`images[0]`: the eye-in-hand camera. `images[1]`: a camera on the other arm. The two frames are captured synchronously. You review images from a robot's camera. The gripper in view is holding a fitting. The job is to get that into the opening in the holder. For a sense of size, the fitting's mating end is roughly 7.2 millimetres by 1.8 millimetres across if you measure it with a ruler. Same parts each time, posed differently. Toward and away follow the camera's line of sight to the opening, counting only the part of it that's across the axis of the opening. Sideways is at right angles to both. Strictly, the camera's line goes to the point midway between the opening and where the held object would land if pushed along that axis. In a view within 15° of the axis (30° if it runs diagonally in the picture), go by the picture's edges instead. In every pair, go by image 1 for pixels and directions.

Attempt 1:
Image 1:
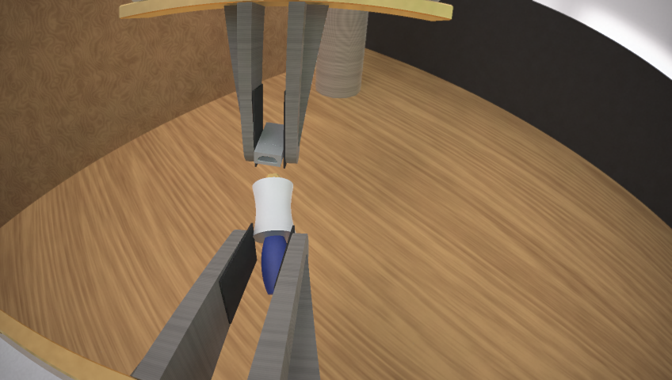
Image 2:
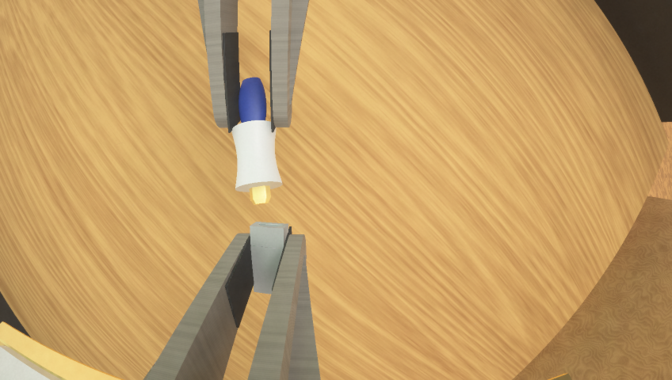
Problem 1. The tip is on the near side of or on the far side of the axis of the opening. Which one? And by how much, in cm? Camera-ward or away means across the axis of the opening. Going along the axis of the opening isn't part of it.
0.12 cm to the far side
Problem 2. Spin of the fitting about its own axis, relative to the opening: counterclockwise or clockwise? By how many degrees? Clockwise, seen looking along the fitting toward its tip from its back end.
9° counterclockwise
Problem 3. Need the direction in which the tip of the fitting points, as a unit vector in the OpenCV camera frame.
[-0.12, -0.87, 0.47]

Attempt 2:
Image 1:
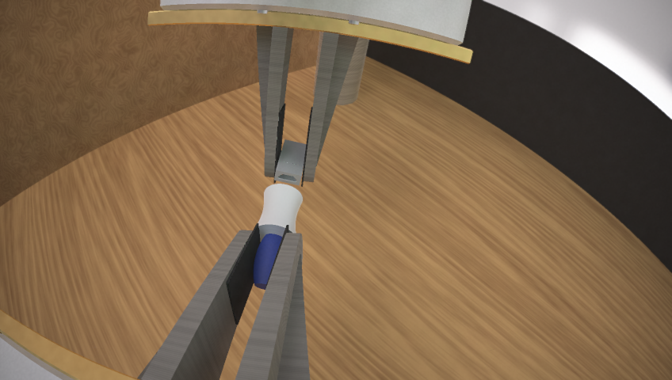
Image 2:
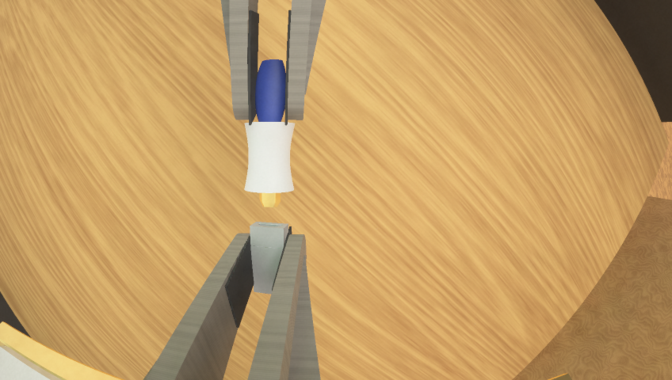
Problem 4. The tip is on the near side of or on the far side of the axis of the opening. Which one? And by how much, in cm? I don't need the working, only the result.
0.03 cm to the far side
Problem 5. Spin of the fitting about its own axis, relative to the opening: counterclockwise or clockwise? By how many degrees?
0°
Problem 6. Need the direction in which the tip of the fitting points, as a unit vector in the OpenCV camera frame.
[0.03, -0.68, 0.73]

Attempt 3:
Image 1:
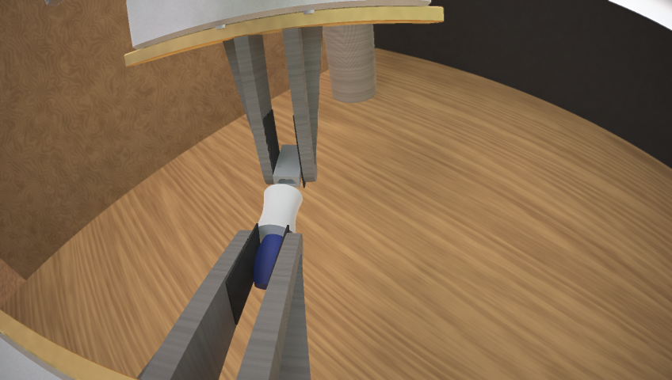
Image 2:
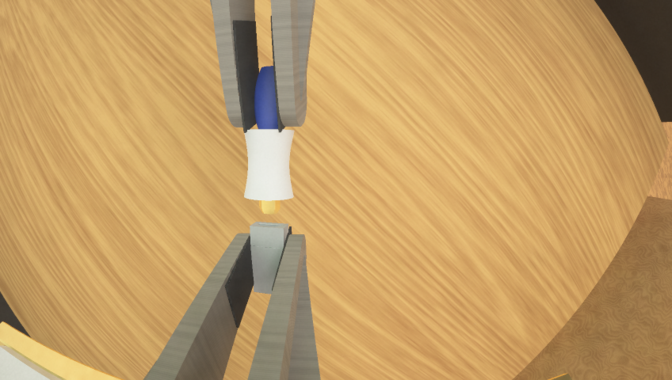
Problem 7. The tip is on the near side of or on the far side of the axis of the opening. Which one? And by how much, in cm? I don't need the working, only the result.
0.00 cm
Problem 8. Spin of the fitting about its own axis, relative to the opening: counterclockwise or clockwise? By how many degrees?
0°
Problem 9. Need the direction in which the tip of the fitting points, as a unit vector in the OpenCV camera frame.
[0.03, -0.68, 0.73]

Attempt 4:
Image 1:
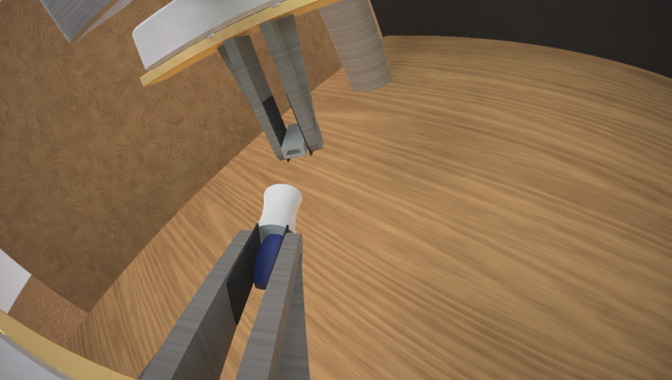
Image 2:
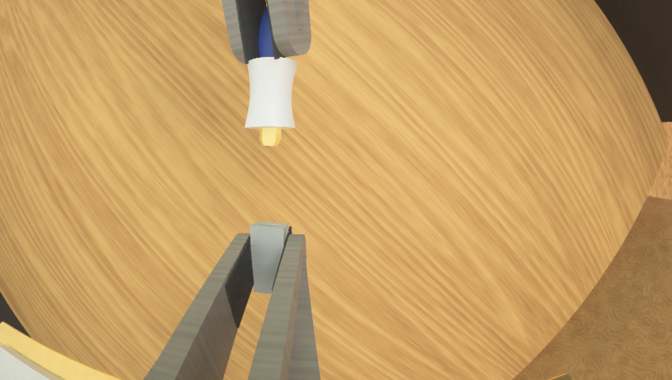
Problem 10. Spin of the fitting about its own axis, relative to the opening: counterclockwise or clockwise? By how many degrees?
0°
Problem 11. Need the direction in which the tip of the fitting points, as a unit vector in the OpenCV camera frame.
[0.03, -0.68, 0.73]

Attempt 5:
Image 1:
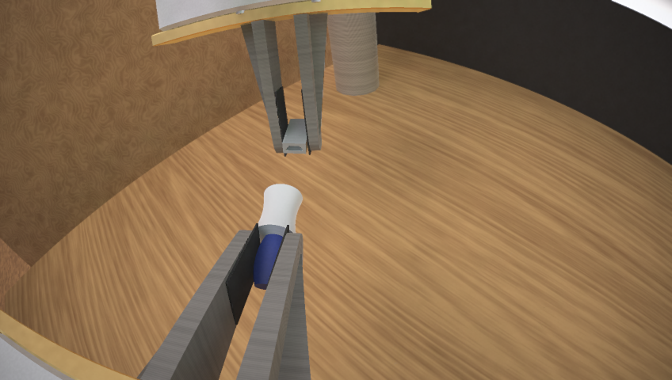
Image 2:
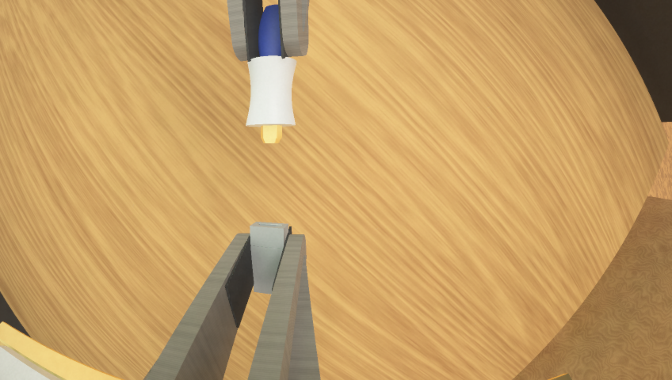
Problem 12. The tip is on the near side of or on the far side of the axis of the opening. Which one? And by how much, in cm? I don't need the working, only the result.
0.15 cm to the far side
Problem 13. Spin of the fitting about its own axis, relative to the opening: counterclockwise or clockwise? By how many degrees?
0°
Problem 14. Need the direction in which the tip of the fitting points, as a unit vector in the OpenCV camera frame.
[0.03, -0.68, 0.73]
